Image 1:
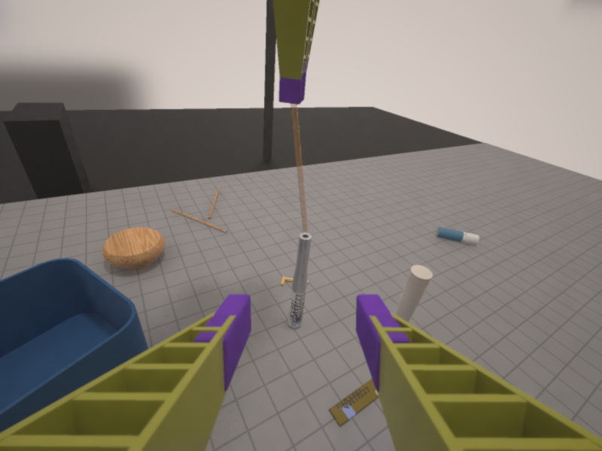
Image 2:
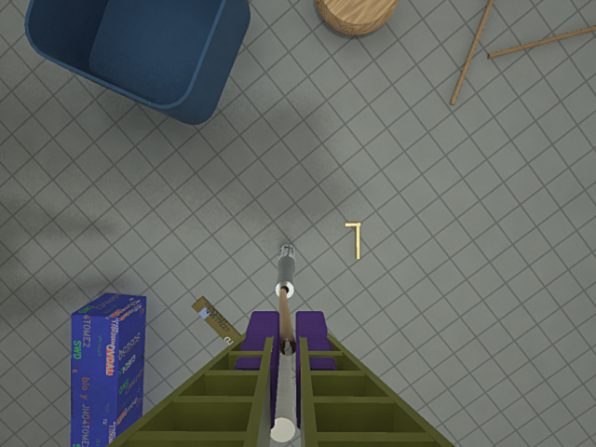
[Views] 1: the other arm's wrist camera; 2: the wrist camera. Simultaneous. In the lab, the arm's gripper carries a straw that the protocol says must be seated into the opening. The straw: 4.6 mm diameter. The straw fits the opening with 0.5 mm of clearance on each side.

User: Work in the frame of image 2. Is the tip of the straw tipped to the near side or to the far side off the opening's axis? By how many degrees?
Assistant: 11° to the far side
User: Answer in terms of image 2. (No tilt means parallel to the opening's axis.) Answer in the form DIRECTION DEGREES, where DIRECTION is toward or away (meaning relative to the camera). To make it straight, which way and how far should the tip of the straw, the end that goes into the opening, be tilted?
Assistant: toward 11
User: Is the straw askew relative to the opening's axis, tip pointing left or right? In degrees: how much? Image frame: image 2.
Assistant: 2° left
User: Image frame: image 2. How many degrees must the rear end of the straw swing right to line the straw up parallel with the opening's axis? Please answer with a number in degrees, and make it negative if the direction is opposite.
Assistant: -2
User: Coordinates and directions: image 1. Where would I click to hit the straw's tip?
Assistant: (305, 230)
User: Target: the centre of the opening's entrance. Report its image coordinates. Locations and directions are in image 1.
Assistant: (305, 236)
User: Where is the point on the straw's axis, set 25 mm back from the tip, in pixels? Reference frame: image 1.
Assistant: (303, 205)
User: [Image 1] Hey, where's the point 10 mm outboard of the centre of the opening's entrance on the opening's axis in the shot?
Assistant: (306, 226)
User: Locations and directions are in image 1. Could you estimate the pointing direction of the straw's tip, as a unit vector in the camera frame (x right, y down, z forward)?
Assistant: [0.08, 0.87, 0.48]
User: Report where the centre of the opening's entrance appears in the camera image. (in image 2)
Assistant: (284, 290)
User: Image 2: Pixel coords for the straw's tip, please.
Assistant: (282, 292)
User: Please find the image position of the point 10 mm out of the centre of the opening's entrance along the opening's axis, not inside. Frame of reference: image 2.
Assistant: (284, 295)
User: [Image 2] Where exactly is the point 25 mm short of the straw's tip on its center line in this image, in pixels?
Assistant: (283, 298)
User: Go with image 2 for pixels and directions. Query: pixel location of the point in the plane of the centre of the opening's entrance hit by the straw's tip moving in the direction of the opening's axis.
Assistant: (282, 289)
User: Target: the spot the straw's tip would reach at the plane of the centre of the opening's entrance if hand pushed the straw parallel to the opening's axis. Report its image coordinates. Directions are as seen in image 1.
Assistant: (304, 236)
